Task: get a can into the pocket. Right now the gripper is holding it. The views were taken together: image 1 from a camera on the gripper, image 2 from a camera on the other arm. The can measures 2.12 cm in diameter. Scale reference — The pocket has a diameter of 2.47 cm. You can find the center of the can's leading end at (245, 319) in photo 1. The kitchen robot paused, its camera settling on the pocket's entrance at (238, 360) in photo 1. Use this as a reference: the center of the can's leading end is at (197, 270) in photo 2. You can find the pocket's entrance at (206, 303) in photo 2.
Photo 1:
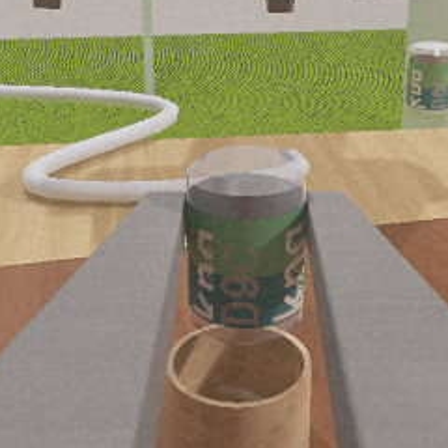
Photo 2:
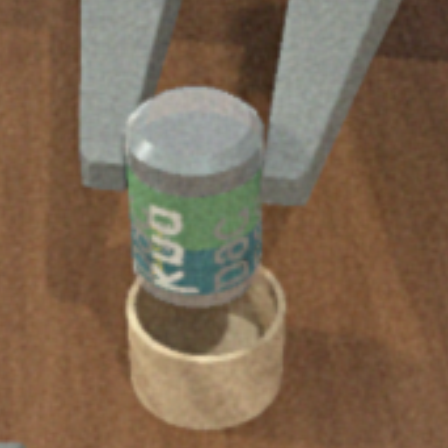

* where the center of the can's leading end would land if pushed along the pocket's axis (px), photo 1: (245, 358)
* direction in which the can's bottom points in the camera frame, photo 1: [0.00, 0.96, 0.28]
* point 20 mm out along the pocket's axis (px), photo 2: (205, 215)
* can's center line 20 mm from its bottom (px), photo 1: (246, 220)
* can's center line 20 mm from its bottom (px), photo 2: (195, 177)
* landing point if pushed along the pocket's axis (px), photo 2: (198, 306)
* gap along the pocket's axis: 0.008 m
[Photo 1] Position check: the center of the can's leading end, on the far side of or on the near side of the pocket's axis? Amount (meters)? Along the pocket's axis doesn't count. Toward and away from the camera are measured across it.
0.001 m to the far side
